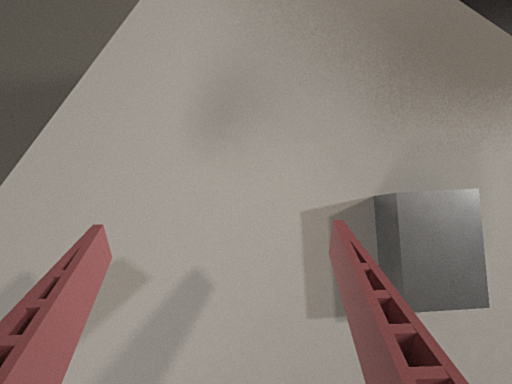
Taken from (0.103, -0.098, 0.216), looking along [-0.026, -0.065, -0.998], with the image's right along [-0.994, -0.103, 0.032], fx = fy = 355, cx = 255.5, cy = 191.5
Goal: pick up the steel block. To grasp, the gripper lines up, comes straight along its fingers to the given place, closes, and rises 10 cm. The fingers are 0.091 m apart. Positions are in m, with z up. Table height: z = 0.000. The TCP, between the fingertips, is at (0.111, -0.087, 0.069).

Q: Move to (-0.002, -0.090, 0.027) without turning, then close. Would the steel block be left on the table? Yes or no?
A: No

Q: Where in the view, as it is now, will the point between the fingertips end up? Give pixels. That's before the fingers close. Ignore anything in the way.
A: (437, 249)

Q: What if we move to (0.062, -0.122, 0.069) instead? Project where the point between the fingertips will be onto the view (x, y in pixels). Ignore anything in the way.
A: (347, 167)

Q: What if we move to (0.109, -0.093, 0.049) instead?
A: (230, 223)
